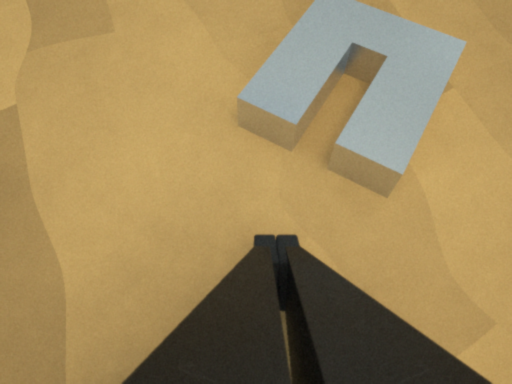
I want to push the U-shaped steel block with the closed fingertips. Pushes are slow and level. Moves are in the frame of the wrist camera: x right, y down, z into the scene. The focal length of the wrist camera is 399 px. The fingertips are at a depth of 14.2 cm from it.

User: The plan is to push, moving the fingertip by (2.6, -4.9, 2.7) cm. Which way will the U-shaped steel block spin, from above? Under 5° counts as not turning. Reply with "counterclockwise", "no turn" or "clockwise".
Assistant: no turn

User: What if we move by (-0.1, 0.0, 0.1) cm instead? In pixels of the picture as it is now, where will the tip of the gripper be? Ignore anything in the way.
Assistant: (272, 256)

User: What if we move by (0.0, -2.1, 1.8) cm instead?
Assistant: (272, 197)

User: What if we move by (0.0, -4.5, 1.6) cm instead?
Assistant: (273, 137)
